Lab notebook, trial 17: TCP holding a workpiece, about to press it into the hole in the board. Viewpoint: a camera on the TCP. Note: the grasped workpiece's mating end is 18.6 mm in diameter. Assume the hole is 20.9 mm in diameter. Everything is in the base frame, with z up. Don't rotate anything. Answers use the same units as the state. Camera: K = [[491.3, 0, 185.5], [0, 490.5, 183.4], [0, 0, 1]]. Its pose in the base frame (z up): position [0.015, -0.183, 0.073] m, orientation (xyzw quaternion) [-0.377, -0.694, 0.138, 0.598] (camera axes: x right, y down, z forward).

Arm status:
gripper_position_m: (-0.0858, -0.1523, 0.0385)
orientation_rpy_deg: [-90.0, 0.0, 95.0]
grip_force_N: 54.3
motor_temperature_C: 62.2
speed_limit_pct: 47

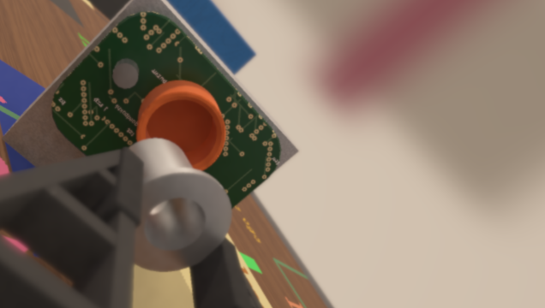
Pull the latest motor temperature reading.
62.2 C

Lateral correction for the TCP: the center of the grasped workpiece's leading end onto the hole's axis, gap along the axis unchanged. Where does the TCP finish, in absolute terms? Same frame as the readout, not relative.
(-0.0862, -0.1477, 0.0459)
